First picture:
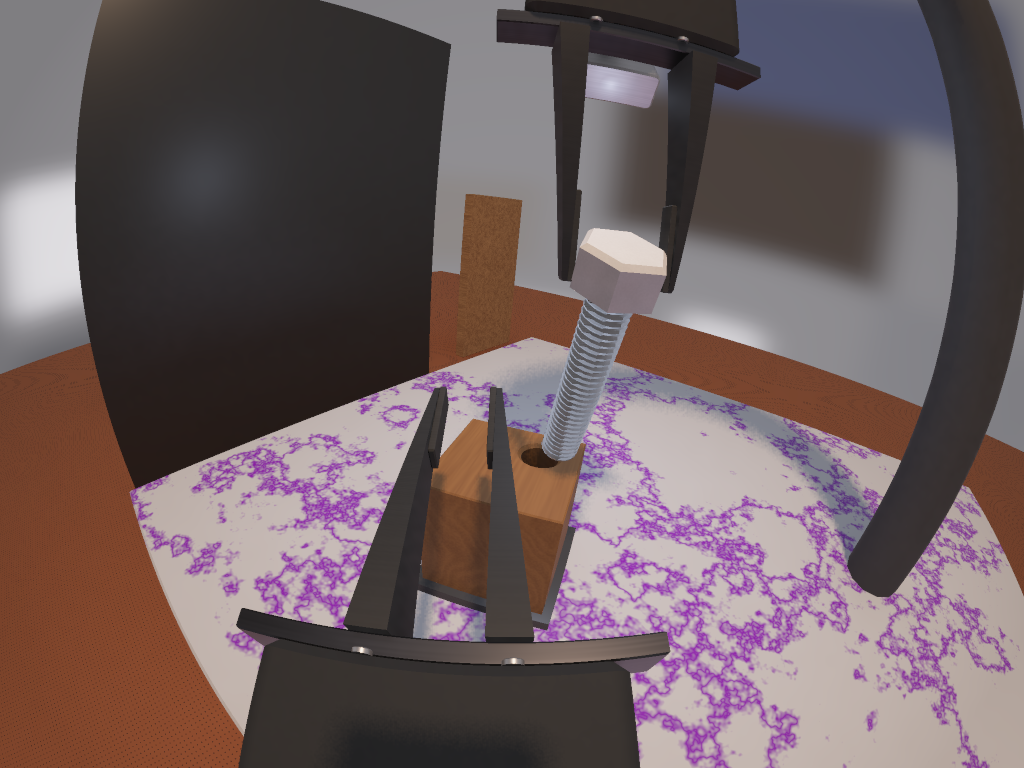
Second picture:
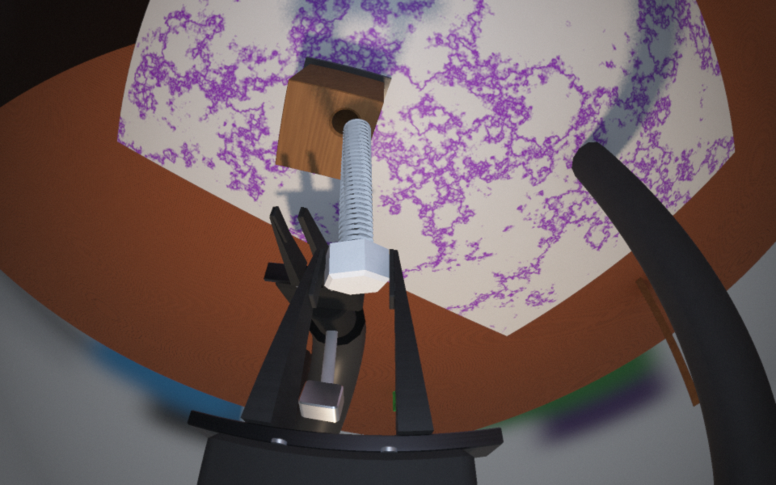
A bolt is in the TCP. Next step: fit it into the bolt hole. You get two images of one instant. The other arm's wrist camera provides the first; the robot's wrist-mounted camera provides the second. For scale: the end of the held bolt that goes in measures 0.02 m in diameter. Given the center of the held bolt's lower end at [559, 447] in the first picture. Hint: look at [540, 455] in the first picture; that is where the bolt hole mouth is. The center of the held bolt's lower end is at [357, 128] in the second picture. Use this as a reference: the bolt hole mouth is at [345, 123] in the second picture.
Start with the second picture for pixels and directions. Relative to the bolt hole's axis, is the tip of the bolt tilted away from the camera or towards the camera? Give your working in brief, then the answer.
Tip at [357, 128]
50 mm back along its center line: [356, 181]
If it were straight, that would be at [350, 158]
The difference has a component of 23.8 px away from the camera
At about 1.45 px/mm, that's 23.8 / 1.45 = 16.4 mm
Its rear end leans asin(16.4 / 50) = 19° that way, so its tip points towards the camera
So: Towards

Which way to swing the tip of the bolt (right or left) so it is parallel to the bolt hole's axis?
Right
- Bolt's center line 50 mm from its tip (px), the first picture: [583, 380]
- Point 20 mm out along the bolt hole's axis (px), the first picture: [544, 423]
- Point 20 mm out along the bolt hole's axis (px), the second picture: [341, 132]
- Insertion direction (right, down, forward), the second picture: [-0.01, -0.69, 0.73]
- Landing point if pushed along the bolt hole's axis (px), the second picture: [357, 125]
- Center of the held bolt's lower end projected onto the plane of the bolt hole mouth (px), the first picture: [557, 457]

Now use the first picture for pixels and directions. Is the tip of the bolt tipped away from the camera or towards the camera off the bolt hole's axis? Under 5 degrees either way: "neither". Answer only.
Away

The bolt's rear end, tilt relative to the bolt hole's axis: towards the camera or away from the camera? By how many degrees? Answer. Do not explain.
Towards, 20 degrees
